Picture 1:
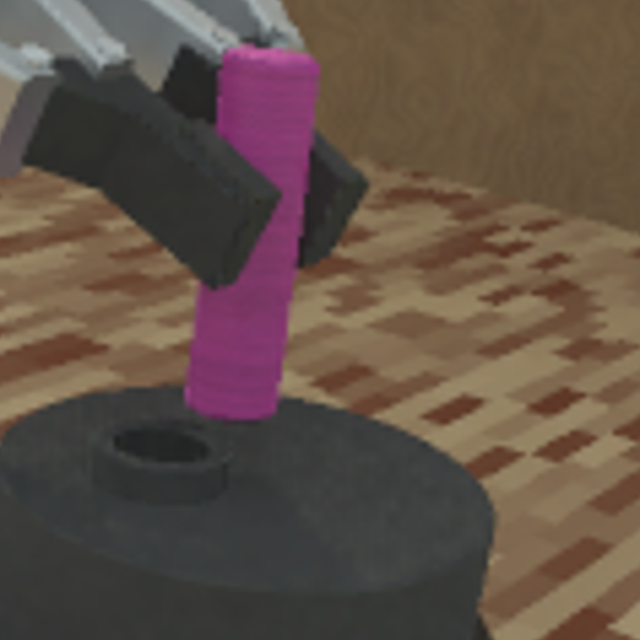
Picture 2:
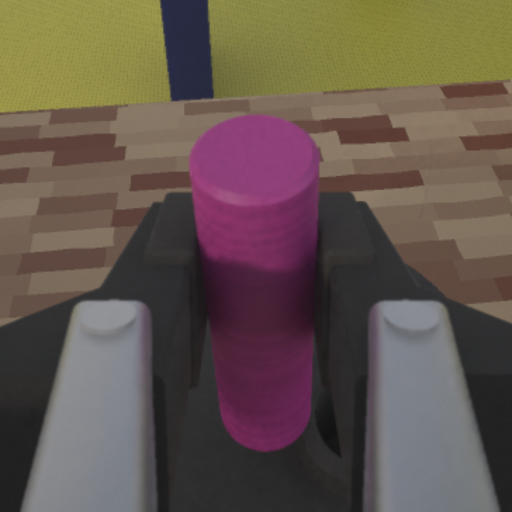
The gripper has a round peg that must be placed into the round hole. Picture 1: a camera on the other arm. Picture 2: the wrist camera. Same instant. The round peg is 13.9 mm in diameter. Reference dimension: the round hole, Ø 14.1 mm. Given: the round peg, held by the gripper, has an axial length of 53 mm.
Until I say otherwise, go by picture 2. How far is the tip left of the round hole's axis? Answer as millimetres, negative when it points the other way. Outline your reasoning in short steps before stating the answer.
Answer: Tip at (265, 407), round hole at (360, 414)
Gap along the axis ≈ 2.1 mm
Pushed straight in, it lands at (265, 413)
Its miss has a component of 95.2 px left
Scale that way ≈ 6.48 px/mm
Offset = 95.2 / 6.48 = 14.7 mm
Answer: 14.7

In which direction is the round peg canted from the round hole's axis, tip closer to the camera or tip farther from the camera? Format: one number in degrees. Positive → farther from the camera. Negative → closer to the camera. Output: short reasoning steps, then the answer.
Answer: If it were straight, the round peg would be seen about 28° from end-on
It's seen about 27° from end-on
Its back end leans 28 - 27 = 1° closer to the camera, so its tip points farther from the camera
Answer: 1
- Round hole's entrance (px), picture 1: (161, 441)
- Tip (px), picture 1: (230, 408)
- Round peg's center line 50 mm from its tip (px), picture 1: (269, 78)
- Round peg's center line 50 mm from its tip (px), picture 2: (255, 175)
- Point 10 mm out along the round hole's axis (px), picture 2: (366, 379)
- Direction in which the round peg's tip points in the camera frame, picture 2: [0.03, 0.79, 0.61]
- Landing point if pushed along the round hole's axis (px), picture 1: (228, 420)

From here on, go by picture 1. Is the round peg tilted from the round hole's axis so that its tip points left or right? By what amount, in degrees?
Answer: 0°

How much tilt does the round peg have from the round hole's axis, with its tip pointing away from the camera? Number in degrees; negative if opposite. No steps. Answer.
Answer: -1
